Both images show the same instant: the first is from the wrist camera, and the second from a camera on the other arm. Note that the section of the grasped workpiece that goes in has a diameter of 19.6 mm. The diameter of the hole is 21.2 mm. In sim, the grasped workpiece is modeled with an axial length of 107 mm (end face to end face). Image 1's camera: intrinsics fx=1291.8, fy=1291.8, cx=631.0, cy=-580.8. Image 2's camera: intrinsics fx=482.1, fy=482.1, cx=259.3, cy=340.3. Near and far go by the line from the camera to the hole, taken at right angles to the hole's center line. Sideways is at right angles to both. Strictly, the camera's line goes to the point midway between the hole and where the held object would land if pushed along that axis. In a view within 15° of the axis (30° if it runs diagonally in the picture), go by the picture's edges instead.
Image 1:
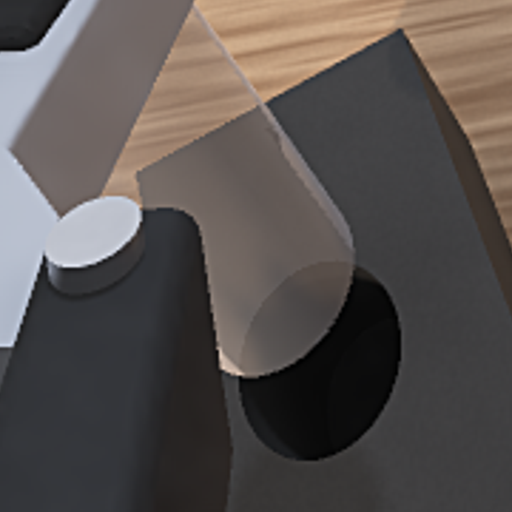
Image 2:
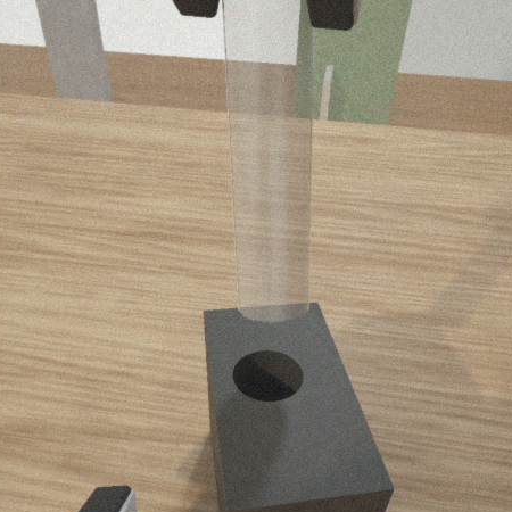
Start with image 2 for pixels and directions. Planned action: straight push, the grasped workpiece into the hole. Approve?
No. Tilt the grasped workpiece's rear end 4° right and 15° toward the camera, pivoting on its tip. Move the grasped workpiece 5 mm toward the camera. Then guide it straight in.
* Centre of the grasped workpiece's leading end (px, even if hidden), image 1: [277, 284]
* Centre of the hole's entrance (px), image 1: [320, 356]
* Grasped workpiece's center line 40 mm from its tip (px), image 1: [142, 115]
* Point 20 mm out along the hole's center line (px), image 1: [279, 333]
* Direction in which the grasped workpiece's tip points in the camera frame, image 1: [0.20, 0.81, 0.56]
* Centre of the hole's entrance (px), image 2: [267, 374]
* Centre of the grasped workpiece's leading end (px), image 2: [273, 310]
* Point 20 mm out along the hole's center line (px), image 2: [271, 323]
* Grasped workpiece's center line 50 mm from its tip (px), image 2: [270, 111]
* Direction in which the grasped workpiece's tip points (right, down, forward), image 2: [0.03, 0.89, 0.46]
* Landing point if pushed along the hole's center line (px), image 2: [270, 363]
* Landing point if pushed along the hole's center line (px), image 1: [319, 312]
